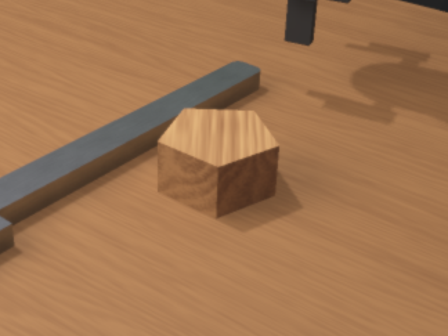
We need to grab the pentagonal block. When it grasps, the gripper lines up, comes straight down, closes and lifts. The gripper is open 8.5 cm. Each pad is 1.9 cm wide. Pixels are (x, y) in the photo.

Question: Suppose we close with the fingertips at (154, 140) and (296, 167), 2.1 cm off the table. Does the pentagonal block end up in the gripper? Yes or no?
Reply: Yes
